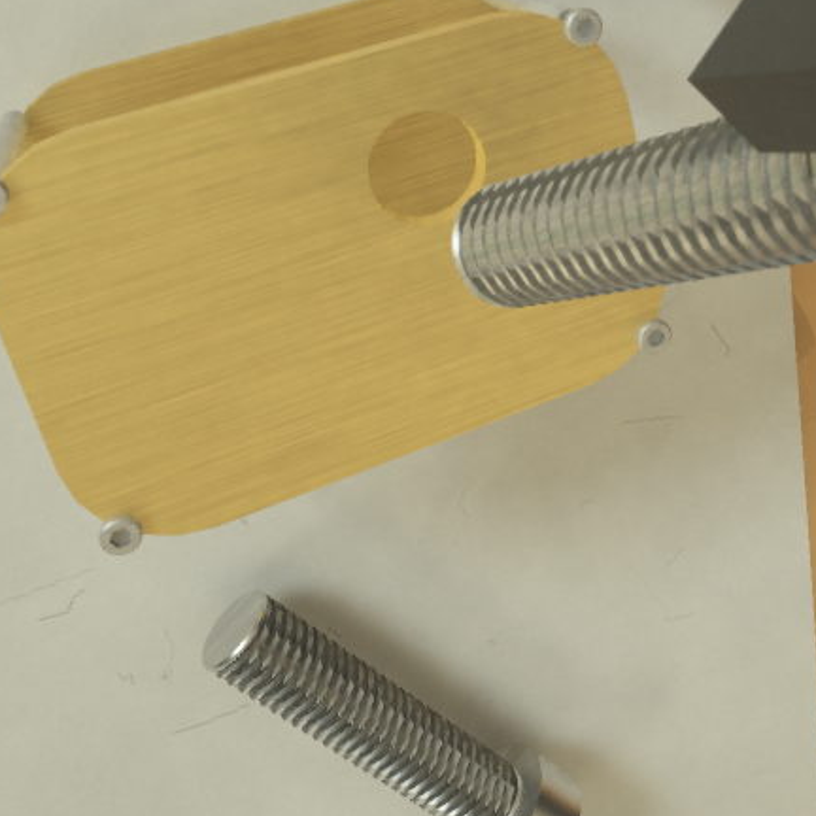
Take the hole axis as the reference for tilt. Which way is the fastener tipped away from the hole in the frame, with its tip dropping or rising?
dropping
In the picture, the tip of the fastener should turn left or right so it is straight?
right
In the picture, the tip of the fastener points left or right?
left
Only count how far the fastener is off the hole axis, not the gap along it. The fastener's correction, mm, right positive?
-4.6 mm
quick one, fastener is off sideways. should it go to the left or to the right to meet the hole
to the left
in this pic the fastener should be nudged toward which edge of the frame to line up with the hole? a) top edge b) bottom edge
a
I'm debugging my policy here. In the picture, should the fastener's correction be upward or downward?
Upward
